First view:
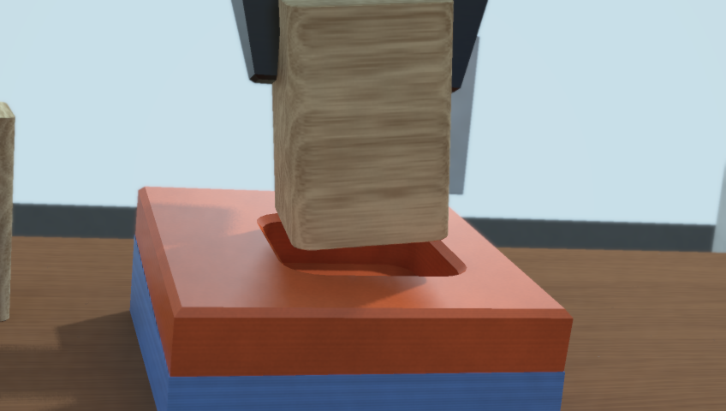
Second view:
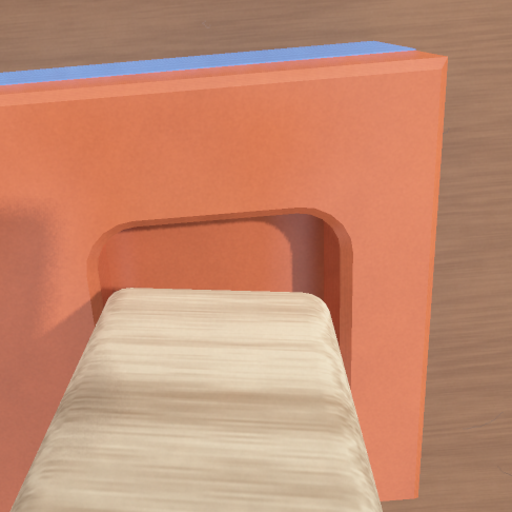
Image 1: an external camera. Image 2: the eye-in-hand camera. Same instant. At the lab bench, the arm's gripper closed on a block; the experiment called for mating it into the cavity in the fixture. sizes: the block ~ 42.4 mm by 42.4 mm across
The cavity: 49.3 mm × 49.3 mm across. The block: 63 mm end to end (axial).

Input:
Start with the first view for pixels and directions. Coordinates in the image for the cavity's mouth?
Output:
[358, 242]
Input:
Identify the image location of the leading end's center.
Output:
[358, 220]
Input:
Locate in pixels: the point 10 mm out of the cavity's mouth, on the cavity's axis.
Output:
[362, 209]
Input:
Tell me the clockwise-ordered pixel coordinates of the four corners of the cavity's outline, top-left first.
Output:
[258, 214], [413, 218], [468, 274], [292, 271]
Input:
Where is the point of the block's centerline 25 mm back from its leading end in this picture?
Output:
[358, 133]
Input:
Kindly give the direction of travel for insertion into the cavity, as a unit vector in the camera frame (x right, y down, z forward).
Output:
[-0.11, 0.95, 0.28]
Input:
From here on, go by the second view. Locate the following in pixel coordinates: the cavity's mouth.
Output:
[224, 333]
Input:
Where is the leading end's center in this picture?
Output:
[216, 384]
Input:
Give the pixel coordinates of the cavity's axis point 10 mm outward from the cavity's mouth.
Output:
[228, 362]
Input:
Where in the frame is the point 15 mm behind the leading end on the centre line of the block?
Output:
[211, 441]
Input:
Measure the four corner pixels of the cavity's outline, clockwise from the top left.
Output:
[90, 234], [343, 213], [341, 420], [120, 438]
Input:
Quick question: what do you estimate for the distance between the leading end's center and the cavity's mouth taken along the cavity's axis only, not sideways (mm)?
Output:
8.6
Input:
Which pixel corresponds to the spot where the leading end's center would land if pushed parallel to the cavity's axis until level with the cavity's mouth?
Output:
[213, 358]
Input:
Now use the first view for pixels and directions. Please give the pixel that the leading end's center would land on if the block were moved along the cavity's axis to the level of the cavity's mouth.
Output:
[354, 249]
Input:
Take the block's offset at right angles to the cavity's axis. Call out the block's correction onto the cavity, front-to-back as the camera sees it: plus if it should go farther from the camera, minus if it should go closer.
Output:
+6.5 mm
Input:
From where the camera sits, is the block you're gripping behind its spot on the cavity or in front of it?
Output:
In front
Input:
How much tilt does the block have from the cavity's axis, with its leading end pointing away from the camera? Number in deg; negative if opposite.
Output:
2
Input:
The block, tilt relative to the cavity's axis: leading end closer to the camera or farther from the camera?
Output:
Farther
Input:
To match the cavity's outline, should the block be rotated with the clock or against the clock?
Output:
against
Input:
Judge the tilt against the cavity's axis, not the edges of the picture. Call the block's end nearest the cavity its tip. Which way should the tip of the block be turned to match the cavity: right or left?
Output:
Left
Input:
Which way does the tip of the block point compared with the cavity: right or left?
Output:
Right
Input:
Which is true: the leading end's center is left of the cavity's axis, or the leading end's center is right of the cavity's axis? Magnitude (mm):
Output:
0.8 mm left
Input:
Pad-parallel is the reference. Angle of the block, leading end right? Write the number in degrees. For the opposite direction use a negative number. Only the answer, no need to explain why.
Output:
6
